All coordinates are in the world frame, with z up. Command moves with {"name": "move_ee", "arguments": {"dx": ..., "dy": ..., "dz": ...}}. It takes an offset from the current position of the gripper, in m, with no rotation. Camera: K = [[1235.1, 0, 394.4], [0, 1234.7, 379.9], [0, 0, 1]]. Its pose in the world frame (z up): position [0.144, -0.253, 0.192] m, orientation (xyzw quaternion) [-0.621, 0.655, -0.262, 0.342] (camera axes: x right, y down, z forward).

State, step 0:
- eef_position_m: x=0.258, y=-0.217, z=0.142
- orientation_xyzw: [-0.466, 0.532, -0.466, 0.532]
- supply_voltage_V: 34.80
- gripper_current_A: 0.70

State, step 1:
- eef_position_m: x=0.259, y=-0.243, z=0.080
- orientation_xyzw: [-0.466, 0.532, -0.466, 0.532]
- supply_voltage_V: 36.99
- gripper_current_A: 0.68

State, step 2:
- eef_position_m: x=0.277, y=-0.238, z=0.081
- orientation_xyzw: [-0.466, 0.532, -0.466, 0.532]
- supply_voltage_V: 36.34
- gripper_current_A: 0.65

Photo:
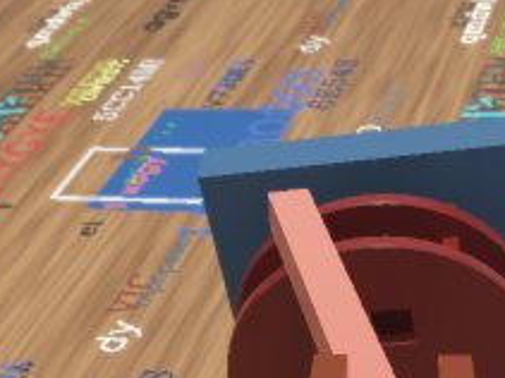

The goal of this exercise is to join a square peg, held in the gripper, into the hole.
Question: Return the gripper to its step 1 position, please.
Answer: {"name": "move_ee", "arguments": {"dx": -0.018, "dy": -0.005, "dz": -0.001}}

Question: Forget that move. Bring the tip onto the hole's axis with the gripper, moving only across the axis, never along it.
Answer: {"name": "move_ee", "arguments": {"dx": 0.000, "dy": -0.015, "dz": -0.030}}

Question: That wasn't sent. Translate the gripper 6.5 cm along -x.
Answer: {"name": "move_ee", "arguments": {"dx": -0.065, "dy": 0.000, "dz": 0.000}}
